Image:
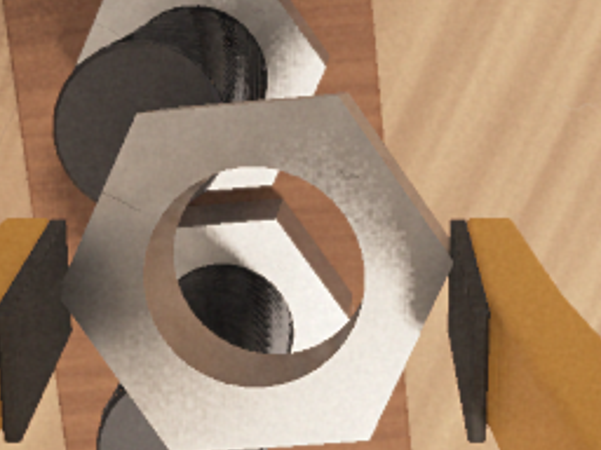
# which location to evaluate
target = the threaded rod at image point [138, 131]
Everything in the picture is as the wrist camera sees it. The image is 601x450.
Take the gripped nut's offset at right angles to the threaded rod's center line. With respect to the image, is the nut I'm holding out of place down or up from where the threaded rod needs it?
down

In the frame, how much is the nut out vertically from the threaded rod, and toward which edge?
11 mm, toward the bottom edge

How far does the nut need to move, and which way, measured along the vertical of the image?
11 mm toward the top

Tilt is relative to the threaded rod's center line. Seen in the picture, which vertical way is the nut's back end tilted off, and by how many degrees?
Up, 6°

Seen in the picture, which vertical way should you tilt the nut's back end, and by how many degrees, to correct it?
Down, 6°

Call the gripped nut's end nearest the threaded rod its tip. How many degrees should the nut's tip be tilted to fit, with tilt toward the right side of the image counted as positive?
-2°

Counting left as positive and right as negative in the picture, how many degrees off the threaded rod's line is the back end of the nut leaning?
2°

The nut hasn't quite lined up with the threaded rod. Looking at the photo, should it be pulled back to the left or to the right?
It should be pulled back to the left.

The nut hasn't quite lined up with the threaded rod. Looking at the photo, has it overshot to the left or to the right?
It has overshot to the right.

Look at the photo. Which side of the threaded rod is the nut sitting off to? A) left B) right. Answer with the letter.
B
